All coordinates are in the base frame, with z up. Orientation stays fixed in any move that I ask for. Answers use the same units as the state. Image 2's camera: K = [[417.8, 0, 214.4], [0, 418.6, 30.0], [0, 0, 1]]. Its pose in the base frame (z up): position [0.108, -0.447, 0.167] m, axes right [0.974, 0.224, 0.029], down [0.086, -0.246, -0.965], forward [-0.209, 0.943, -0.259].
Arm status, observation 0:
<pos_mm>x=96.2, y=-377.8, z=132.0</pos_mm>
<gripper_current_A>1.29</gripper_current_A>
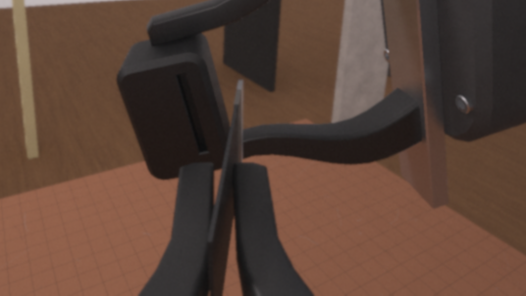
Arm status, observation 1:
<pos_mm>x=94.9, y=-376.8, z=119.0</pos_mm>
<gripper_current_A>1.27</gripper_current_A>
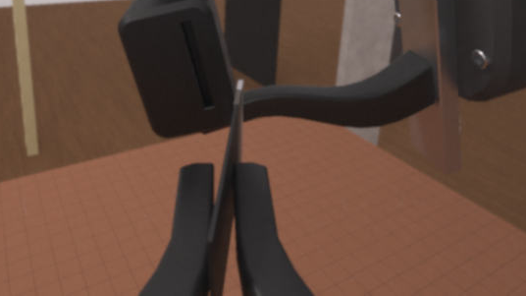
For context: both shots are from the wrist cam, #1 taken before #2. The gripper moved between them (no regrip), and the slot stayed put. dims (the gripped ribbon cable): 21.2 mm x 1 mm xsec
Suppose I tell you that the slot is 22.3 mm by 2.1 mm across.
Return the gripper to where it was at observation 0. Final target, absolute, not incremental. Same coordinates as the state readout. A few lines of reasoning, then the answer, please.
Now at x=94.9, y=-376.8, z=119.0
Move by x=1.3, y=-1.0, z=13.0
x: 94.9 + 1.3 = 96.2
y: -376.8 - 1.0 = -377.8
z: 119.0 + 13.0 = 132.0
=> x=96.2, y=-377.8, z=132.0
